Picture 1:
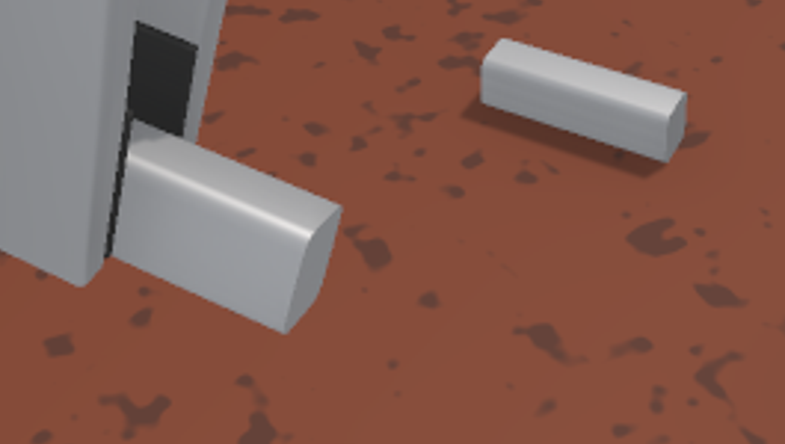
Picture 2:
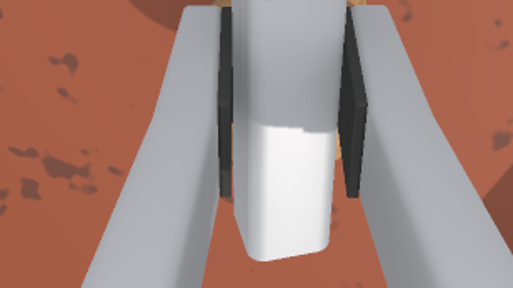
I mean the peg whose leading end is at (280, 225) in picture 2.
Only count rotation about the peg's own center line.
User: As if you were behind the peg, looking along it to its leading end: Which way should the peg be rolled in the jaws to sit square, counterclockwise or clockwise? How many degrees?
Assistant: Clockwise, 14 degrees

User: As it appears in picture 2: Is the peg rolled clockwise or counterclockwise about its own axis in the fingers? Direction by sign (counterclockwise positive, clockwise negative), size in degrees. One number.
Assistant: 14

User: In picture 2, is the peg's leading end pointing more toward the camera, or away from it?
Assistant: Away
